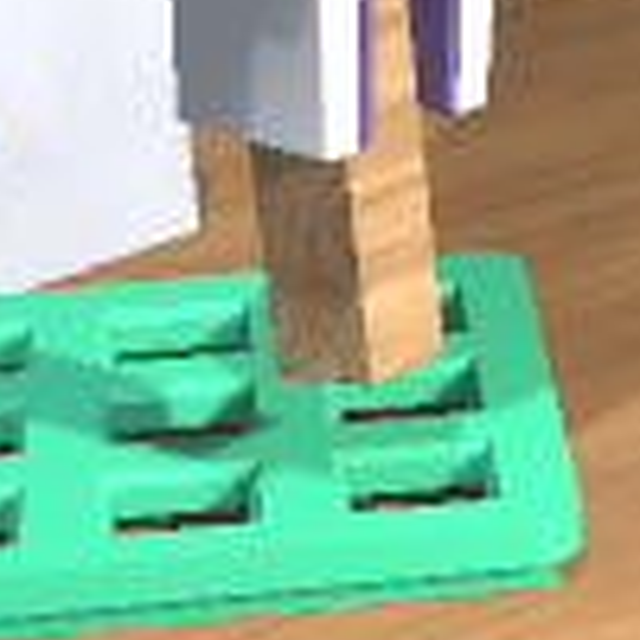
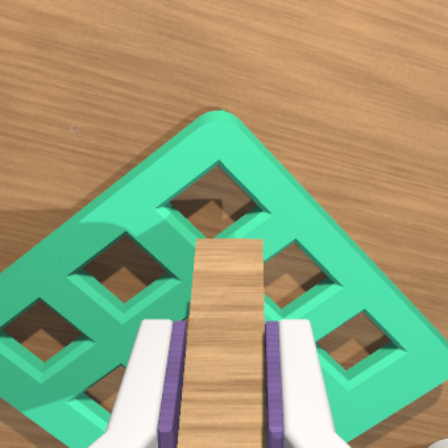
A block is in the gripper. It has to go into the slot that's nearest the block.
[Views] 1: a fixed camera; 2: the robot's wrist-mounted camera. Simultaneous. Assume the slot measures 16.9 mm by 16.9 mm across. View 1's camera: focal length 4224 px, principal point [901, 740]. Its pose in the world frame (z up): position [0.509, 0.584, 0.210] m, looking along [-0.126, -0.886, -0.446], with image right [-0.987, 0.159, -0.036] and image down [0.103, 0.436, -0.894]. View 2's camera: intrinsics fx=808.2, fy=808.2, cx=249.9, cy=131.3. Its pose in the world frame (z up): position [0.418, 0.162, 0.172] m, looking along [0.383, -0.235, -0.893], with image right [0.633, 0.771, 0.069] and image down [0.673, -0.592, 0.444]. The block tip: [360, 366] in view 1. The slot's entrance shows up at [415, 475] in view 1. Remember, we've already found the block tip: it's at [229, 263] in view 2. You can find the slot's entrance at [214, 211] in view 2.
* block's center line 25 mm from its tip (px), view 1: [338, 164]
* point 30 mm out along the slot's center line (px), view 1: [393, 244]
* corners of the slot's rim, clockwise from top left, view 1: [343, 455], [479, 443], [488, 494], [349, 508]
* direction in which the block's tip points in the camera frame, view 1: [0.06, 0.93, 0.36]
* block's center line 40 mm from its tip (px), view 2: [225, 406]
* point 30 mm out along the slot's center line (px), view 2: [218, 290]
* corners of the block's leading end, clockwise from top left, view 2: [198, 238], [260, 239], [259, 286], [200, 286]
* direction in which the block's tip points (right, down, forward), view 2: [0.00, -0.51, 0.86]
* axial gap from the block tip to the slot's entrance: 14.7 mm
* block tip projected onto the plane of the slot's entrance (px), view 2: [227, 227]
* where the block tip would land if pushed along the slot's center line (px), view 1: [371, 477]
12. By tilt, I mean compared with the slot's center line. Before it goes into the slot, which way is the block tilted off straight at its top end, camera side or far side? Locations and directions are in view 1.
Far side
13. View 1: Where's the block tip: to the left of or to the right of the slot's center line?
left
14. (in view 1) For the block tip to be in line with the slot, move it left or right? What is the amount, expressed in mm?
right, 5.3 mm
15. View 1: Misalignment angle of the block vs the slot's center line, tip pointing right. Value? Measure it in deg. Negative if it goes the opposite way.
1
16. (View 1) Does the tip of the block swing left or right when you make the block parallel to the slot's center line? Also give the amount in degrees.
left, 1 degree
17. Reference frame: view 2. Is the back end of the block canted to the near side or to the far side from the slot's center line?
far side
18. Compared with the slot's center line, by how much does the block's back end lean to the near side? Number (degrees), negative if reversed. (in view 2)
-4
